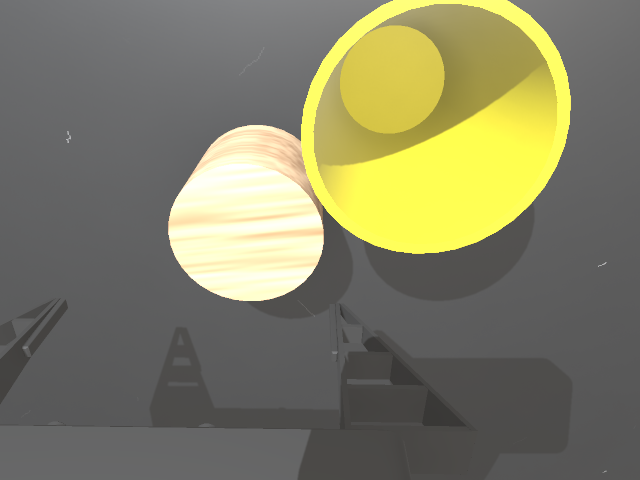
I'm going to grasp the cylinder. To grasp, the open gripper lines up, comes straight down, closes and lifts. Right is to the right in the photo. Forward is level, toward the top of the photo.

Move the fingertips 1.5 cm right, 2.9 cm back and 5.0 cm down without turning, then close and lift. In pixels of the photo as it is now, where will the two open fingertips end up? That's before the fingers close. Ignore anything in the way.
(160, 291) and (356, 295)

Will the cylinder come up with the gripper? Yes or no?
No
